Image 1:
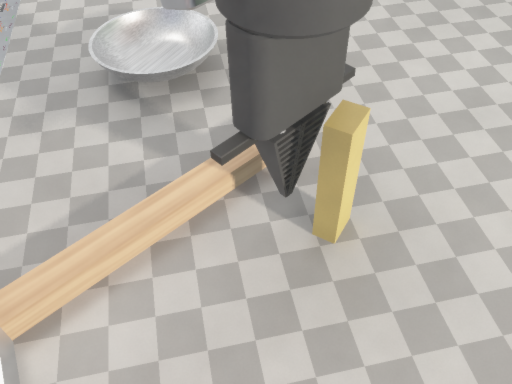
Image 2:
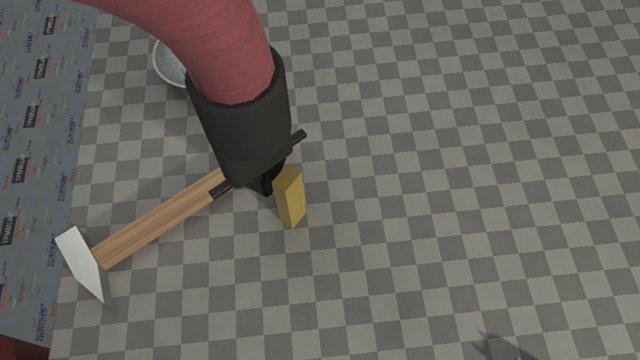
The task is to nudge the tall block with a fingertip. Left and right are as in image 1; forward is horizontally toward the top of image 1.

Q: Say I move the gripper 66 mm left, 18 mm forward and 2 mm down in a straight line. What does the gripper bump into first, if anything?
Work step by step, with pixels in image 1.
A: Path of the gripper's tip: (286, 193) to (187, 177)
Height above the table: 14 mm to 12 mm
After 40 mm, a finger hits the hammer at (227, 174).
Answer: The hammer
